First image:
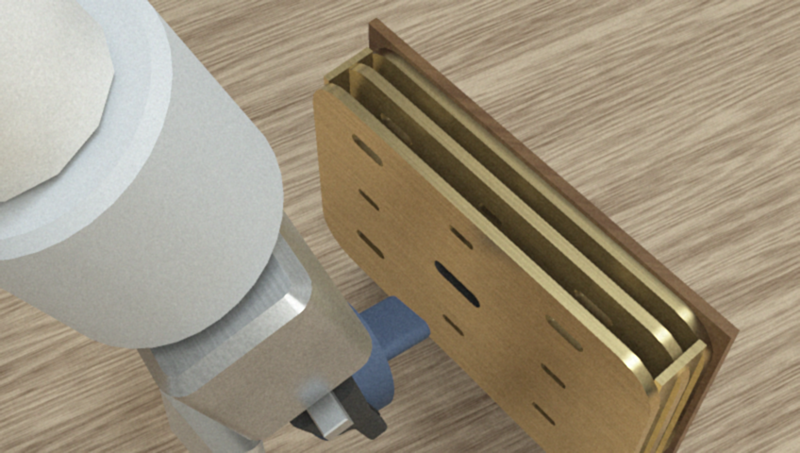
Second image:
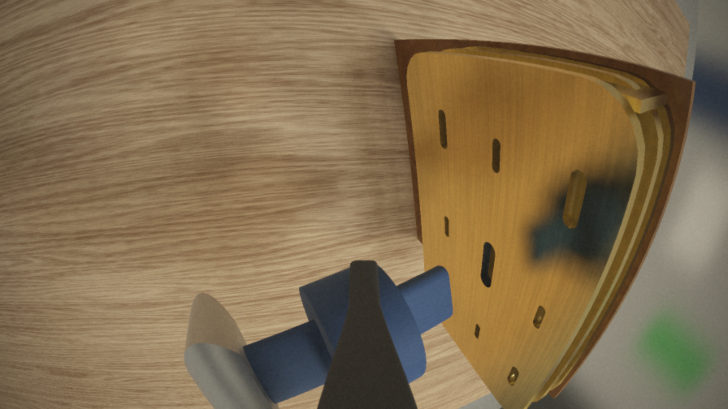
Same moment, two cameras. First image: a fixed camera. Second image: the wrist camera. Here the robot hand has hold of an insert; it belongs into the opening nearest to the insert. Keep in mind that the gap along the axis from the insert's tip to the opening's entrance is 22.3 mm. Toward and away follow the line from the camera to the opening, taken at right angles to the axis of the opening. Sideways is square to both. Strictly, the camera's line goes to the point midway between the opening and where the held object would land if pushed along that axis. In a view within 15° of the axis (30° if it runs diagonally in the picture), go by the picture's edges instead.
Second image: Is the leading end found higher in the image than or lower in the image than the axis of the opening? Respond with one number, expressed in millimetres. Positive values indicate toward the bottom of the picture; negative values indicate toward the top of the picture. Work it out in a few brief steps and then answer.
Leading end at (445, 291), opening at (487, 265)
Gap along the axis ≈ 22.3 mm
Pushed straight in, it lands at (491, 268)
Its miss has a component of 4.4 px toward the bottom of the picture
Scale that way ≈ 2.38 px/mm
Offset = 4.4 / 2.38 = 1.8 mm
So: 1.8
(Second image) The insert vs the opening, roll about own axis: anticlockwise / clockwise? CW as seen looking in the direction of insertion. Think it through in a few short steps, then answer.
Across its leading end, its midline runs from (442, 266) to (448, 314)
Matched to the opening, that would run from (448, 270) to (443, 310)
So it's rolled about 17° anticlockwise
So: Anticlockwise
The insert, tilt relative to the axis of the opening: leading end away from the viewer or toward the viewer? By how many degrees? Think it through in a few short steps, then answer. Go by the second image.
If it were straight, the insert would be seen about 70° from end-on
It's seen about 61° from end-on
Its tail end leans 70 - 61 = 9° toward the viewer, so its leading end points away from the viewer
So: Away, 9 deg
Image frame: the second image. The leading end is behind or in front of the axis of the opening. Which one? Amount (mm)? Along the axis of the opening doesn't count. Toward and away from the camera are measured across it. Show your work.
The second image: leading end at (445, 291), opening at (487, 265)
The first image: leading end at (410, 315), opening at (456, 284)
Let g be the gap along the axis, d the offset away from the second image's camera, and s the offset downward in the second image
s ≈ 1.9 mm
In the second image it looks 18.5 mm out along the axis: 0.88 g + 0.48 d = 18.5
In the first image it looks -1.4 mm across the axis (down is positive): 0.96 d + 0.26 s = -1.4
Solving: g = 22.1 mm, d = -2.0 mm
So: In front, 2.0 mm
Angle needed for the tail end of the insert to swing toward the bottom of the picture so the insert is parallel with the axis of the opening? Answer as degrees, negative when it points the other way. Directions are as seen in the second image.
-4
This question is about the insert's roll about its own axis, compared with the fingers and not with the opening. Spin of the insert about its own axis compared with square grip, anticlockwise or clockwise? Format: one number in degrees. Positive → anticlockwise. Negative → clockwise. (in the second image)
17
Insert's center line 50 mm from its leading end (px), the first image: (294, 382)
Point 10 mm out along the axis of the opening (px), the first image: (436, 299)
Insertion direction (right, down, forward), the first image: [0.75, -0.56, 0.36]
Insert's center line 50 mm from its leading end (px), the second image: (325, 351)
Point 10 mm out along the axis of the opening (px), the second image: (468, 275)
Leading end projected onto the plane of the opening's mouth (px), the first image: (456, 279)
